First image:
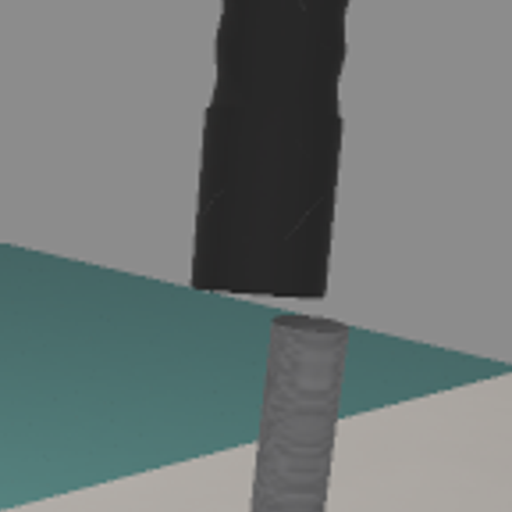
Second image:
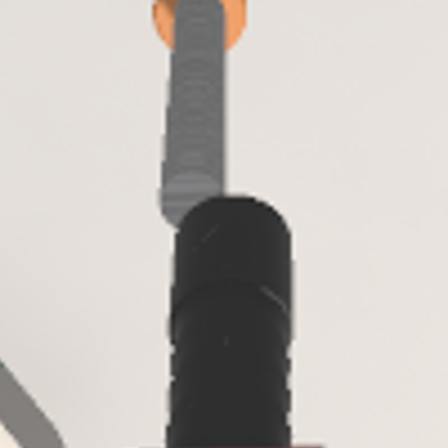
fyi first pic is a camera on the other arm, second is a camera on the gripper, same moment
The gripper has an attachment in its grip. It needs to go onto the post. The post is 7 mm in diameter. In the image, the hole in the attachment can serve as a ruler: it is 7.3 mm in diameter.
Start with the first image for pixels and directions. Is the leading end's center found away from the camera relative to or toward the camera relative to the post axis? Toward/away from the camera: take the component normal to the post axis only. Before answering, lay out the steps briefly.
The first image: leading end at x=257, y=293, post at x=310, y=323
The second image: leading end at x=233, y=242, post at x=192, y=202
Let g be the gap along the axis, d the offset away from the first image's camera, and s the offset to the right in the first image
s ≈ -5.1 mm
In the first image it looks 2.1 mm out along the axis: 0.98 g + 0.19 d = 2.1
In the second image it looks 4.0 mm out along the axis: 0.4 g + 0.9 d - 0.18 s = 4.0
Solving: g = 1.6 mm, d = 2.7 mm
So: away
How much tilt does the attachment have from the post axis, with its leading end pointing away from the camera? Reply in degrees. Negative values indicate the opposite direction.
-9
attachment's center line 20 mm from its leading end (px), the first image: x=278, y=61
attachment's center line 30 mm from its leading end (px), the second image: x=228, y=426
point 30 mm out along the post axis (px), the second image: x=187, y=336
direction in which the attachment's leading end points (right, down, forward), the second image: [0.02, -0.65, 0.76]
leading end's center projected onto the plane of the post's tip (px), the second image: x=233, y=236
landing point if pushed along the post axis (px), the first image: x=255, y=312
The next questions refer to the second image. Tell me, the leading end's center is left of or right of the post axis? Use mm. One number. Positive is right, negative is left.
4.3
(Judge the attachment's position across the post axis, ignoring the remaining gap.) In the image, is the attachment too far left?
No
